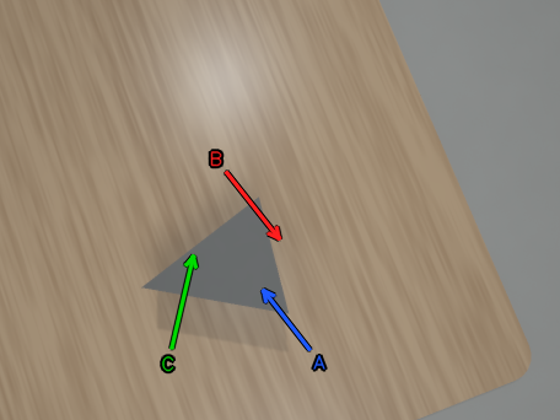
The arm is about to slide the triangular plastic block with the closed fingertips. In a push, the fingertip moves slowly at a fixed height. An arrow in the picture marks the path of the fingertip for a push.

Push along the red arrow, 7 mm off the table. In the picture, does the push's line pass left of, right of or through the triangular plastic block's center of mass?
Right of it

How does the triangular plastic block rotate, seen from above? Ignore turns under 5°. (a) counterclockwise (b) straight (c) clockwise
c
